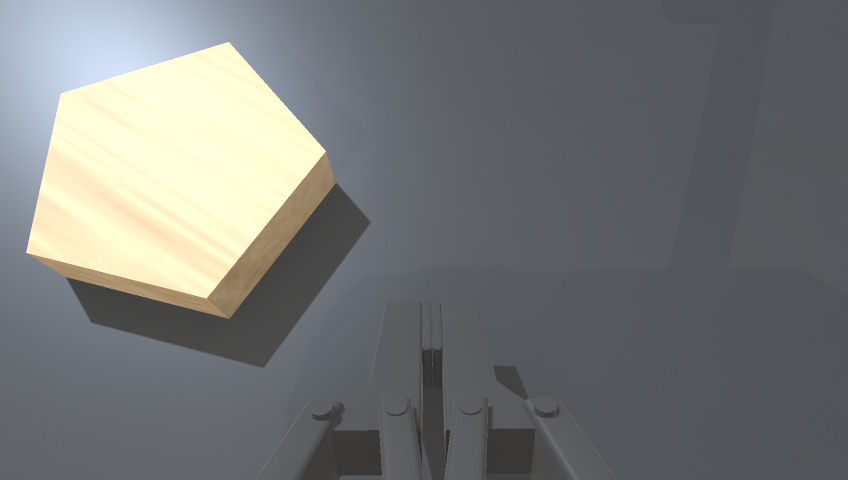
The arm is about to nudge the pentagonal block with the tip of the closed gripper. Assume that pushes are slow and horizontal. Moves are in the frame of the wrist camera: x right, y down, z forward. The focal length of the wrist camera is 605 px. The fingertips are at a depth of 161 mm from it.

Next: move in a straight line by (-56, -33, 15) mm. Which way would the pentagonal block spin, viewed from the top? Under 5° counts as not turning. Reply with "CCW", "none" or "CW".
none
